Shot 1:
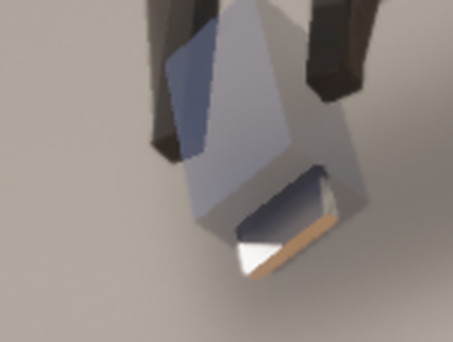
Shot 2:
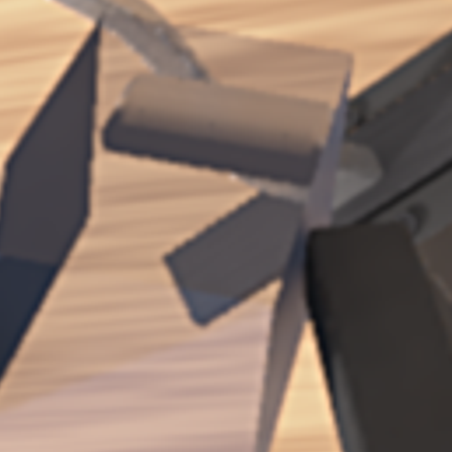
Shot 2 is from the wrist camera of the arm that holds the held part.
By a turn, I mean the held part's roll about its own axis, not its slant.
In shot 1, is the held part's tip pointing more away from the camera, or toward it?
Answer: Toward

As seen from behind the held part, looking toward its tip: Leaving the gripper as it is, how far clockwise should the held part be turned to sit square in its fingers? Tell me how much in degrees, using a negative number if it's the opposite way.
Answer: -7.7

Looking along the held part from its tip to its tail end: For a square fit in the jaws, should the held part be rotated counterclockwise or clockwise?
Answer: Clockwise
